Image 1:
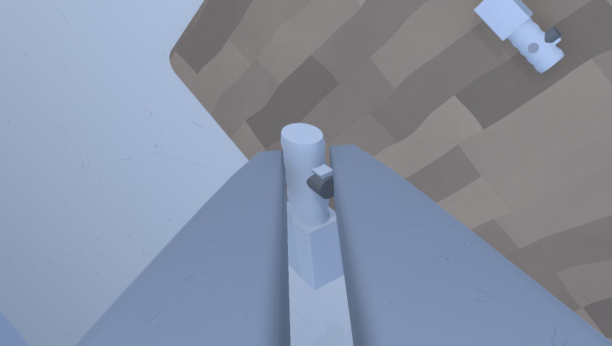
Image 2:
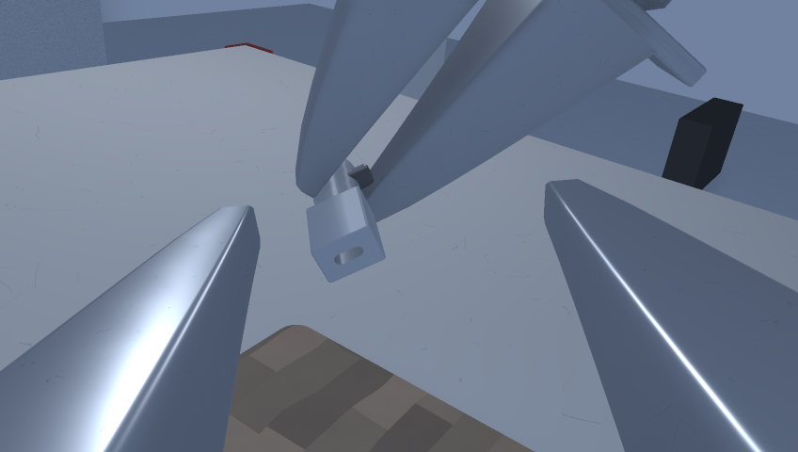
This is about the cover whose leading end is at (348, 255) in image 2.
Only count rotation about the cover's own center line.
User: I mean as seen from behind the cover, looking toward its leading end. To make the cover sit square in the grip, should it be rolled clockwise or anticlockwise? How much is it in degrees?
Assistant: 30° clockwise
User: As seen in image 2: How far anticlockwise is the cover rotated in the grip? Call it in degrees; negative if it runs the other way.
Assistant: -30
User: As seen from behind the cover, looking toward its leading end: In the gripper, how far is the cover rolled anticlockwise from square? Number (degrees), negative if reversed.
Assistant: +30
